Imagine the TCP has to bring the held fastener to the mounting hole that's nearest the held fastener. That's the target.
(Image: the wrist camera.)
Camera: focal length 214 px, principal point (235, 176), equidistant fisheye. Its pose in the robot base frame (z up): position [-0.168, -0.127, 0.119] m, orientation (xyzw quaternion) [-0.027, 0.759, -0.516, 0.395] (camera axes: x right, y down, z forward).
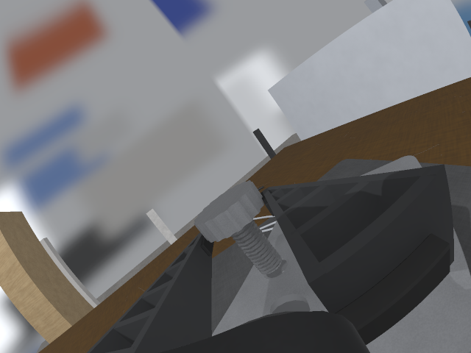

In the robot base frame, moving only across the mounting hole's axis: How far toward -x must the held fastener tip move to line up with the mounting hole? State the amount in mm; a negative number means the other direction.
-11.4

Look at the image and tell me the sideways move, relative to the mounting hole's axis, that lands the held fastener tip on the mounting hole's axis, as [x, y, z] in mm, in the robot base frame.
[11.4, -13.0, 0.0]

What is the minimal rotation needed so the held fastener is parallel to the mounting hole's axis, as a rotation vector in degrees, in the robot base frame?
[0, 0, 0]

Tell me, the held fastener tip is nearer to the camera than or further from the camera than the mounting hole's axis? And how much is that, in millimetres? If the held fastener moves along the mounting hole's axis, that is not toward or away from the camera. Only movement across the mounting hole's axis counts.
nearer, 17.3 mm

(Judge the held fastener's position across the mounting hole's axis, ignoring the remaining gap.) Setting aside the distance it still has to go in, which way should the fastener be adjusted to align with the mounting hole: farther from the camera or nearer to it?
Farther

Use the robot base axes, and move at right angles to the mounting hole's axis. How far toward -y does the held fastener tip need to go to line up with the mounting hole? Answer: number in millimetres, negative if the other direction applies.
+13.0

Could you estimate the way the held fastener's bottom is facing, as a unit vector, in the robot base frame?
[0.00, 0.00, -1.00]
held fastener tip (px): (271, 265)
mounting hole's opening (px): (275, 267)
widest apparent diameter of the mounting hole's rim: 25 px
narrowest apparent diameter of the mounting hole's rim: 14 px
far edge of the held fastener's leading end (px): (267, 260)
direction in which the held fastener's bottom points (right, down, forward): [0.57, 0.81, 0.15]
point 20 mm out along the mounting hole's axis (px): (260, 248)
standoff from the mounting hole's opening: 15.5 mm
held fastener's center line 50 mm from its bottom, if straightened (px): (222, 201)
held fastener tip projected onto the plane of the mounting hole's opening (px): (283, 280)
